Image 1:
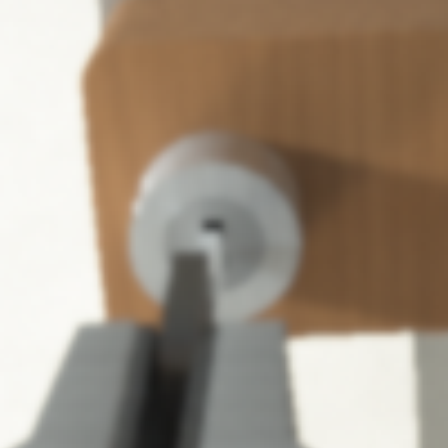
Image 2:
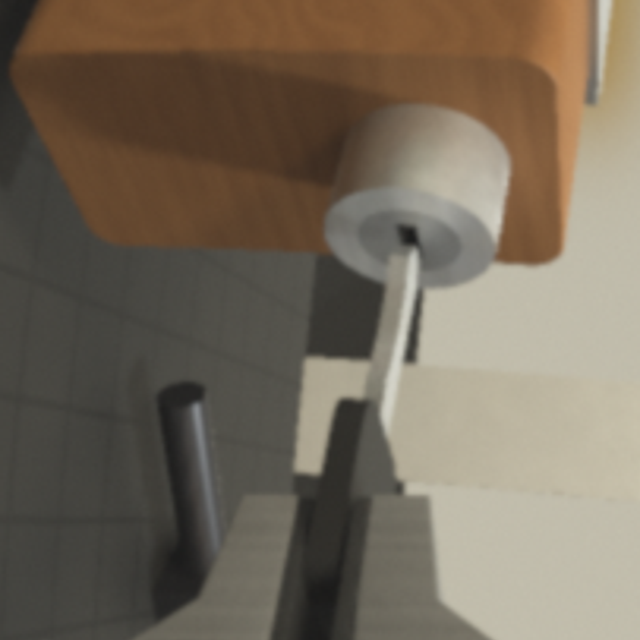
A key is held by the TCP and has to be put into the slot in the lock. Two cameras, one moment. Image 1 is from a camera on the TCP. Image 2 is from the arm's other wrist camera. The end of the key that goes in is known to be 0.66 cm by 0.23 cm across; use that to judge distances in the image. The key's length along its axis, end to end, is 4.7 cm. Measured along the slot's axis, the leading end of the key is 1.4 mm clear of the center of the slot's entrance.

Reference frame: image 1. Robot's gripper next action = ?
It's lined up and straight, so slide it straight in.
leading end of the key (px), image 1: (213, 250)
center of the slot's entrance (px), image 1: (214, 245)
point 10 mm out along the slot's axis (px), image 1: (209, 277)
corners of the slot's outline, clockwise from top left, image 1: (201, 219), (222, 218), (226, 270), (205, 271)
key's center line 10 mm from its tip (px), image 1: (208, 282)
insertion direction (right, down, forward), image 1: [-0.10, -0.47, 0.88]
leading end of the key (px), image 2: (407, 250)
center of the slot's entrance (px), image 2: (409, 241)
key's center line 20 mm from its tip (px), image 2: (378, 397)
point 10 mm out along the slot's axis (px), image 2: (395, 311)
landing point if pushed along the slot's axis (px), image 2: (409, 240)
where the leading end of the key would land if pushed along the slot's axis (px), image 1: (214, 245)
